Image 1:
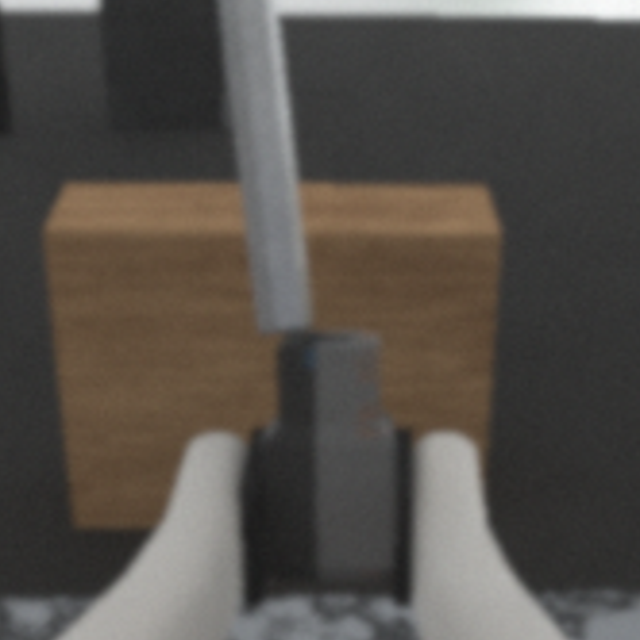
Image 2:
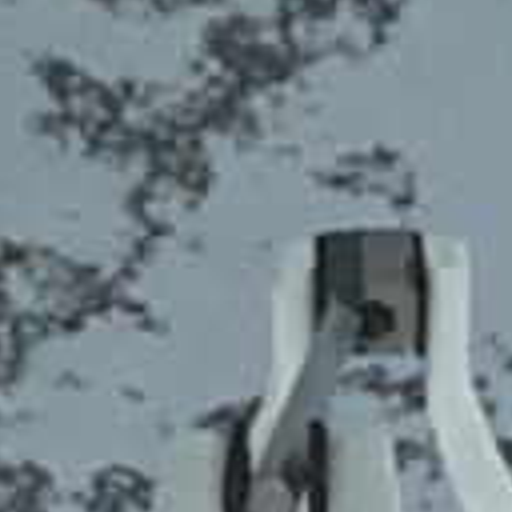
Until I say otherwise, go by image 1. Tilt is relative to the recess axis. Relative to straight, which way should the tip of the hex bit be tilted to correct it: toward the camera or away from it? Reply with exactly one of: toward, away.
away

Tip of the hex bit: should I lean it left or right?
Left.

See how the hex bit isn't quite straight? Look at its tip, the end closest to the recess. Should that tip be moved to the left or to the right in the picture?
Left

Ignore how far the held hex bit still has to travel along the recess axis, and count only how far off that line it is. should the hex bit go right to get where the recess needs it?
yes

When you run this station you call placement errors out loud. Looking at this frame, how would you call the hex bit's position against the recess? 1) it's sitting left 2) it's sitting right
1

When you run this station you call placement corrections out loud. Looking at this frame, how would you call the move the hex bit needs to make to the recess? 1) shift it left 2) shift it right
2
